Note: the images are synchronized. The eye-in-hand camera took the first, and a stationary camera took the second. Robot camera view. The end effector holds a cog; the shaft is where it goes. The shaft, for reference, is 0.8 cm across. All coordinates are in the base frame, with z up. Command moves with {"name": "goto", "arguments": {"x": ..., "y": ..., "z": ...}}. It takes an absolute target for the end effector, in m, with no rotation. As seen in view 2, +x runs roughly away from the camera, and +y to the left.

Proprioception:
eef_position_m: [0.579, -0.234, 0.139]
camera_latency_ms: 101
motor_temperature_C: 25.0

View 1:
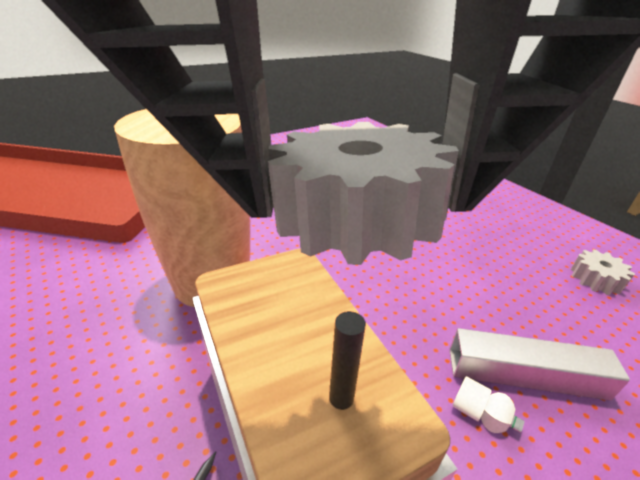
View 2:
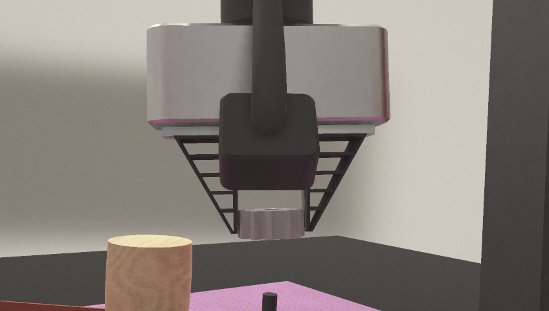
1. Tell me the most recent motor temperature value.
25.0 C
